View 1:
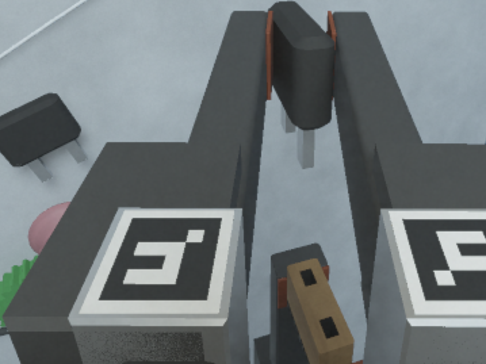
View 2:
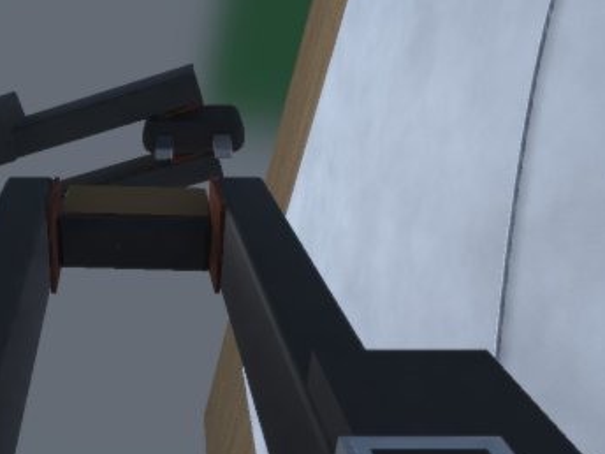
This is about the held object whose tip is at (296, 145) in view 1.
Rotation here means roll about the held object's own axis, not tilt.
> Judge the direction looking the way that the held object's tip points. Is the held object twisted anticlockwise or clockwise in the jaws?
Anticlockwise
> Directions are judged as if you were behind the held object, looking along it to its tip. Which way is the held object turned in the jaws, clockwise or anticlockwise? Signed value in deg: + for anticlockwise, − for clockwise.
+16
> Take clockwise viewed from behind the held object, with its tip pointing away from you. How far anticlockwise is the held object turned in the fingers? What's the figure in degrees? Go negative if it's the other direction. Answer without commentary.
+16
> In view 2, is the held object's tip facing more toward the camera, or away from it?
Toward
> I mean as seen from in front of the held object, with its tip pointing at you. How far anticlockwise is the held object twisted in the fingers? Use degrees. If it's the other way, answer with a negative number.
-16
